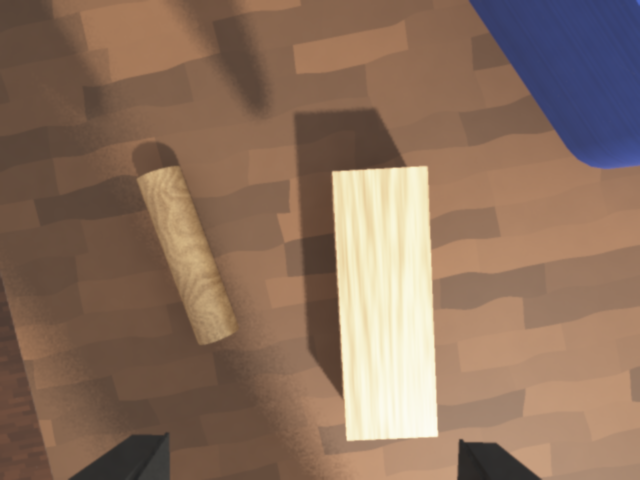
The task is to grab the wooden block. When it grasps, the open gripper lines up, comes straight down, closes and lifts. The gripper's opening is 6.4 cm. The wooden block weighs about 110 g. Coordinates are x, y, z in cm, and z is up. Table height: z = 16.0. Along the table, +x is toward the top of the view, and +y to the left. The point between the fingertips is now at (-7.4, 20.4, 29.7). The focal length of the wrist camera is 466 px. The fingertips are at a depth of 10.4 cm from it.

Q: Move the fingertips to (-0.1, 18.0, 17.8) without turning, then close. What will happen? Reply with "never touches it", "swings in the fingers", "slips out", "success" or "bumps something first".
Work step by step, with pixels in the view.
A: Open fingertips: (303, 167) and (441, 169)
Their height above the table: 1.8 cm
Way in: clear.
The fingers overlap it by 2.2 cm from their tips.
Width at the pads: 3.9 cm
Once gripped, the pads press on it head-on.
Weight: about 110 g
Center of mass: (380, 297), 5.8 cm horizontally from the middle of where it's gripped
The pads can hold that.
Answer: success
